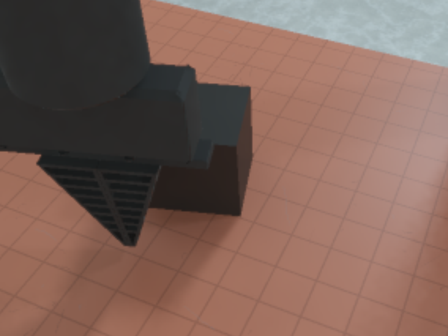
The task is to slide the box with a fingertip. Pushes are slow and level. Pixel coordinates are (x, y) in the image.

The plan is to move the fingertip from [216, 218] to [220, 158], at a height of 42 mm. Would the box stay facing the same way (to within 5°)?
No
